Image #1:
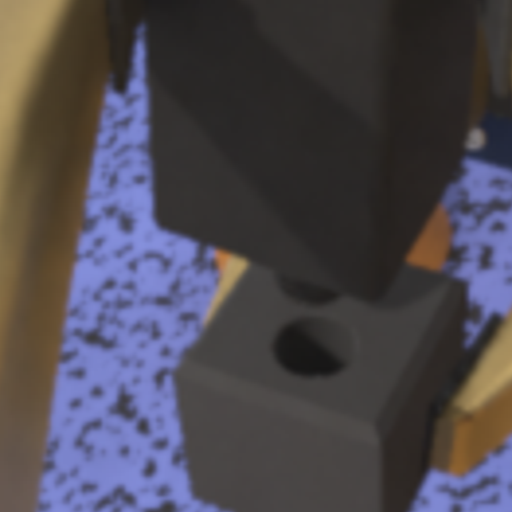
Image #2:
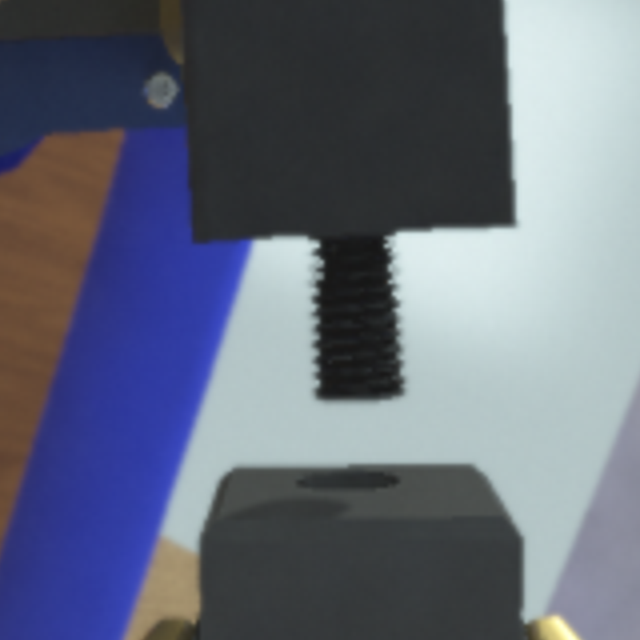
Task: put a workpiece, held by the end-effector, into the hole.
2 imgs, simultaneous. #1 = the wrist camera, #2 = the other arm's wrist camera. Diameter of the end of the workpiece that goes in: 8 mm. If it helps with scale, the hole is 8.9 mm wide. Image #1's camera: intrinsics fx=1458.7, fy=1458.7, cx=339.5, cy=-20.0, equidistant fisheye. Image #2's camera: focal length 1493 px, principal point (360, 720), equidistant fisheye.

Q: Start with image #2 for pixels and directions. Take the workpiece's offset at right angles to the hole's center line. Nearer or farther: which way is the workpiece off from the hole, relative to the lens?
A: Nearer
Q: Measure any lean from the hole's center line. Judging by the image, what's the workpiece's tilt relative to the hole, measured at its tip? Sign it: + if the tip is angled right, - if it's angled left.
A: 2°
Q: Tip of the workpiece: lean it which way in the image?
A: Left
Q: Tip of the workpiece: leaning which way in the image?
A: Right
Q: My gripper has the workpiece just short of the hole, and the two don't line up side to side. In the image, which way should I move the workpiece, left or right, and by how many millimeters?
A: Left, 1.2 mm
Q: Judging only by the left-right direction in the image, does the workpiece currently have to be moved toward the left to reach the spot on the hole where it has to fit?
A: Yes
